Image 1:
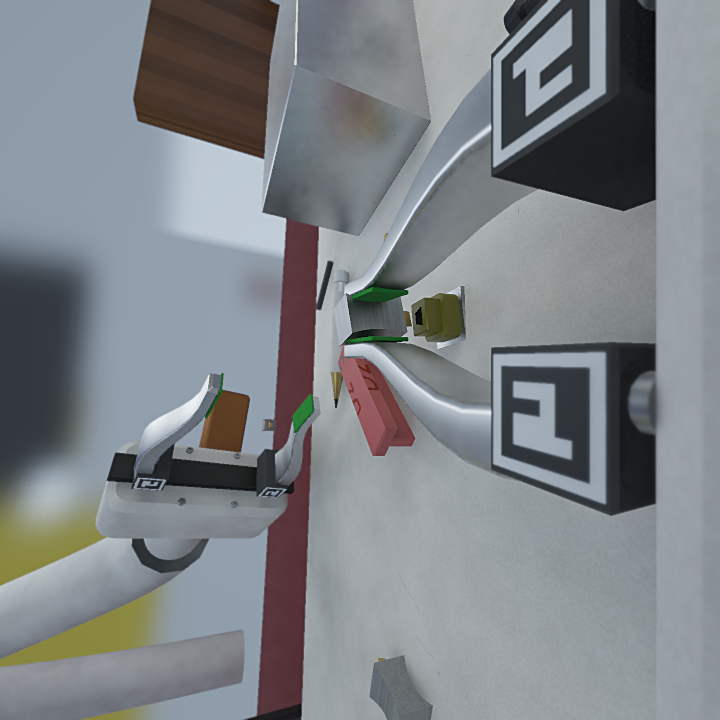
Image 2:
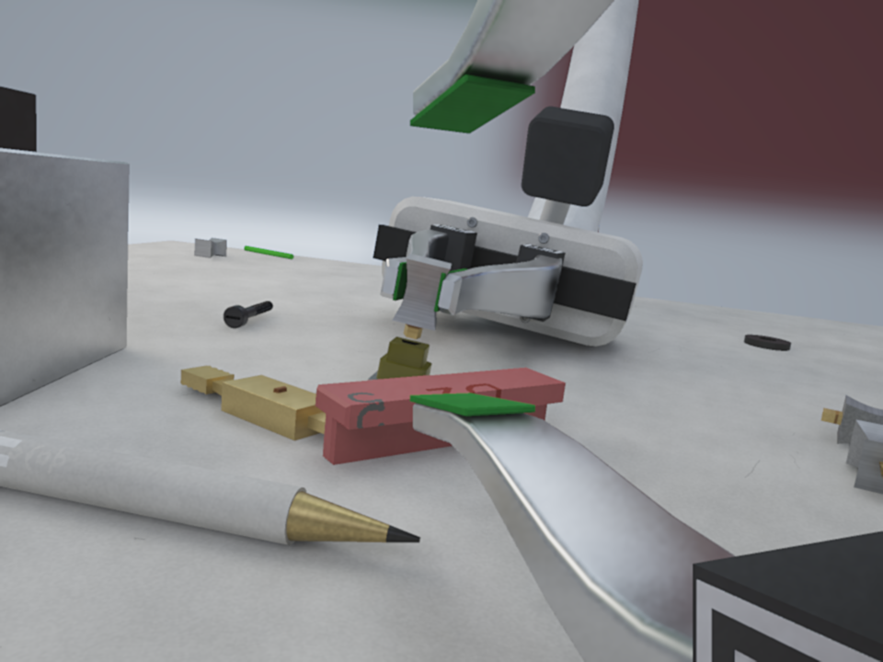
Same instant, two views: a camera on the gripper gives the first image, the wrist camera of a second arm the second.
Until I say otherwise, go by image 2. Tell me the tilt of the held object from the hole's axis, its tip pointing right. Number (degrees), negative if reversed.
-2
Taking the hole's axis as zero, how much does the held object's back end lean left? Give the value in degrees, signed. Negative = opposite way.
-2
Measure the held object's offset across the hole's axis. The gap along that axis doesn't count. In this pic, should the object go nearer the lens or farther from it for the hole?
Farther
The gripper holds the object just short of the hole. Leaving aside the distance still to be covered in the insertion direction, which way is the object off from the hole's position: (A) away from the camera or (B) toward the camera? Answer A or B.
B
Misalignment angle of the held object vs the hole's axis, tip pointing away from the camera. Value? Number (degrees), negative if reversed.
1
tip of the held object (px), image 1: (408, 320)
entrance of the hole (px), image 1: (418, 317)
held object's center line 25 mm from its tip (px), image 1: (344, 320)
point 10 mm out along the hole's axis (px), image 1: (394, 315)
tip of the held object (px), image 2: (411, 337)
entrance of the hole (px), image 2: (410, 342)
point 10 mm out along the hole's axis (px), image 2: (415, 313)
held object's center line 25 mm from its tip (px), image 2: (428, 263)
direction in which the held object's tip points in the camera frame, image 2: [-0.23, 0.94, 0.23]
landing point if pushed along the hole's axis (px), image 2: (409, 344)
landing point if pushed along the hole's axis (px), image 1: (414, 320)
